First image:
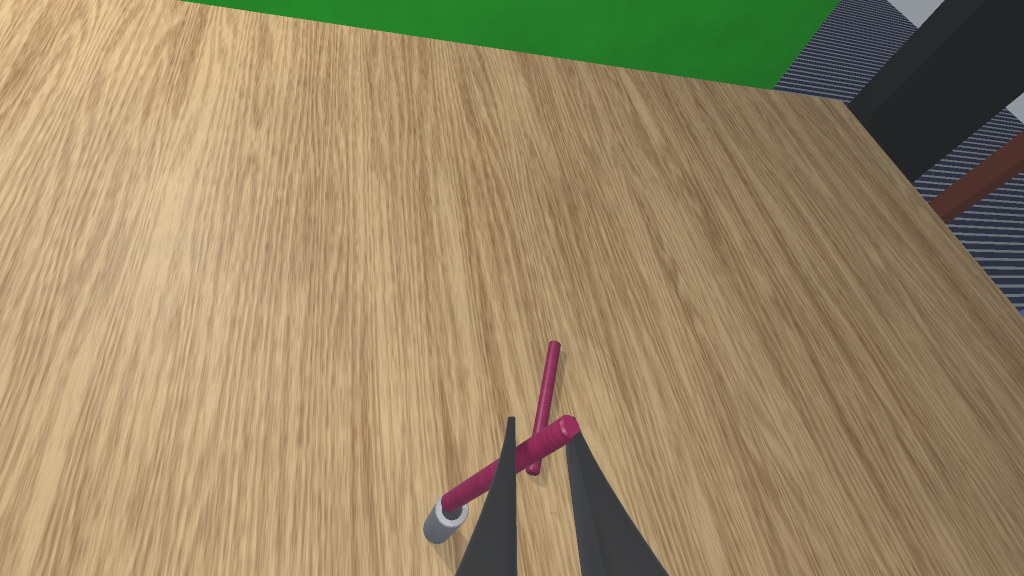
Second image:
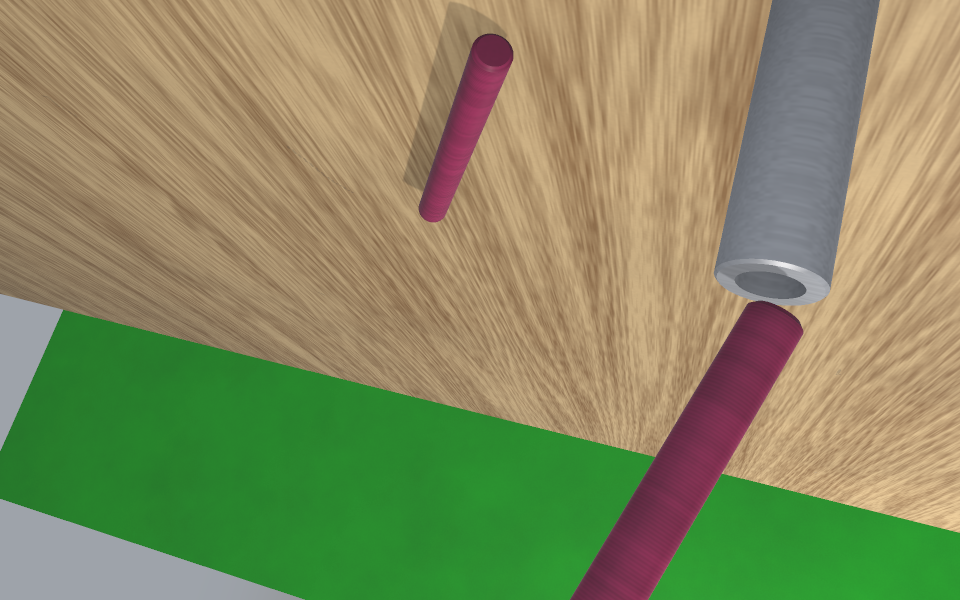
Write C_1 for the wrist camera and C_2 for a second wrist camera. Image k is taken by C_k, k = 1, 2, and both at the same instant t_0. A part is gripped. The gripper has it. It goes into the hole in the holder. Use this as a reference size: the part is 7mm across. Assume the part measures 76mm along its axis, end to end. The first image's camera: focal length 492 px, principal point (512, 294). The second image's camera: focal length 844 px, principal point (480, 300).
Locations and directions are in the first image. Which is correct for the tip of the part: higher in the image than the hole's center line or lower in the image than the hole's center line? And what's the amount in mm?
Higher, 1.6 mm
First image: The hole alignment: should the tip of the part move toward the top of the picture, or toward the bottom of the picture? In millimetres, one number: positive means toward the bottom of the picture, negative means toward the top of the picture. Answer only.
1.6
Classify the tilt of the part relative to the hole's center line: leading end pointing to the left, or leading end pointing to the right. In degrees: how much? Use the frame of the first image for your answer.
Left, 17 degrees
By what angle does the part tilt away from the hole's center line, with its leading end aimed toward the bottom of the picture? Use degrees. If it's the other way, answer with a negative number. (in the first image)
5
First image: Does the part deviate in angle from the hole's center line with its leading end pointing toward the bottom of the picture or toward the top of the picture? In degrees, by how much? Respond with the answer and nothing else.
Down, 5 degrees
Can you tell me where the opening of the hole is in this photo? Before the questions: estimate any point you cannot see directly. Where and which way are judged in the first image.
(452, 509)
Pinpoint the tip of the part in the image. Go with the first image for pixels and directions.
(448, 502)
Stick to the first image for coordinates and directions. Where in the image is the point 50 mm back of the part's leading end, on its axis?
(520, 458)
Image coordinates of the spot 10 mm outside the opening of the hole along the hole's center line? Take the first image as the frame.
(456, 503)
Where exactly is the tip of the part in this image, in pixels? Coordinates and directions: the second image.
(777, 314)
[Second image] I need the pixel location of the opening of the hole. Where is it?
(769, 285)
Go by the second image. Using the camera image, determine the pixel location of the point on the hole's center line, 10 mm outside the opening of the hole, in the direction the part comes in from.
(754, 367)
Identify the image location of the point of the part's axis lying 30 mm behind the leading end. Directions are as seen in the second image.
(644, 538)
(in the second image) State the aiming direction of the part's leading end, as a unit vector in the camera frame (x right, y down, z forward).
[0.54, -0.82, 0.16]
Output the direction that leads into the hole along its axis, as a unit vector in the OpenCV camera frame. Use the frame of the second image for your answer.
[0.27, -0.92, 0.28]
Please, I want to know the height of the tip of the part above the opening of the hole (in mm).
2.6 mm
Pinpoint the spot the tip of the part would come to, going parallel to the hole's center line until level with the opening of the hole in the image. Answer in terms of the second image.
(781, 293)
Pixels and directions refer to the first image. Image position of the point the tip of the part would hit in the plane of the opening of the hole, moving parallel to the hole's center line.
(447, 504)
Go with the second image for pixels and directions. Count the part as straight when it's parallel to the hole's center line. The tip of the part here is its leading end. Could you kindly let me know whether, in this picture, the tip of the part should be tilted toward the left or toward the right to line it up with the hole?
The tip should be tilted toward the left.
